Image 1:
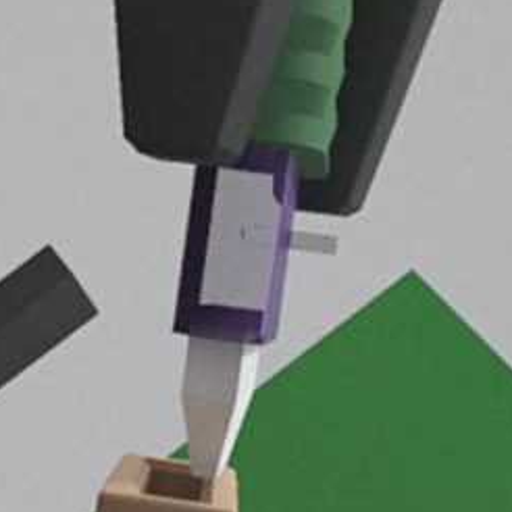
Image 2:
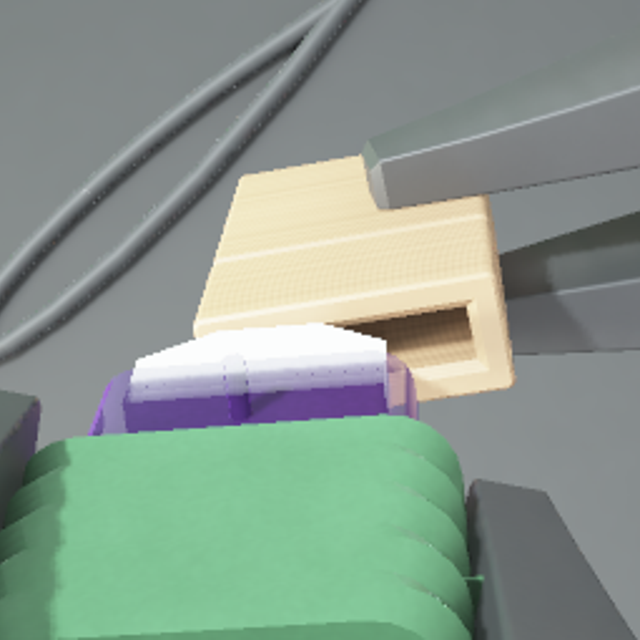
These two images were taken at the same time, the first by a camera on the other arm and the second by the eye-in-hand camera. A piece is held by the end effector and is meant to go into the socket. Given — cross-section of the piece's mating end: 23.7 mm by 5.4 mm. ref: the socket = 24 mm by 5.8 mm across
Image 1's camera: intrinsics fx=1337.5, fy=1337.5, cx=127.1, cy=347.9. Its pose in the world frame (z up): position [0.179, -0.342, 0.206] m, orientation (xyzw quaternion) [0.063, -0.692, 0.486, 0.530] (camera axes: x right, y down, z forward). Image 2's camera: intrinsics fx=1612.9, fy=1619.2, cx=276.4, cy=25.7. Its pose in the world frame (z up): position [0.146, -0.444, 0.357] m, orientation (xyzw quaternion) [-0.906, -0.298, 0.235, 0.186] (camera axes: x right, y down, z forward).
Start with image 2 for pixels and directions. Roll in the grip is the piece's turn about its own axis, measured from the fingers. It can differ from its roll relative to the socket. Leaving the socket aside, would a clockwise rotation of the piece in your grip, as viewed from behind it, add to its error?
No
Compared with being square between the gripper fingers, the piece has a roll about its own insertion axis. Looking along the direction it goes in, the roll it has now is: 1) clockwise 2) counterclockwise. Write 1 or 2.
2
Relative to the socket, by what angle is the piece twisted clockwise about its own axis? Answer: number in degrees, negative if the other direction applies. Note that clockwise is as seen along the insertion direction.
5
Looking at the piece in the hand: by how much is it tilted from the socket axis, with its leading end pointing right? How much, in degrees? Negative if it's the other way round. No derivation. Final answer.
0
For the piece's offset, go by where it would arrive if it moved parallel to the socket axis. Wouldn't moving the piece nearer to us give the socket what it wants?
No
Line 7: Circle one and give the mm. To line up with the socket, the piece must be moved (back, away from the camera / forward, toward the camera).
Back, away from the camera, 1 mm
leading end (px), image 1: (208, 471)
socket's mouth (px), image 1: (174, 478)
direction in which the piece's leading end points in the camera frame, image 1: [-0.14, 0.99, 0.05]
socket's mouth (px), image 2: (353, 355)
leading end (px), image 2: (270, 338)
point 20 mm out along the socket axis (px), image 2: (345, 453)
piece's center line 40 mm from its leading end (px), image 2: (230, 561)
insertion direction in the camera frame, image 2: [0.08, -0.23, 0.97]
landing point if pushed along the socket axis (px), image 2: (270, 337)
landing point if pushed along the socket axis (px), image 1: (208, 473)
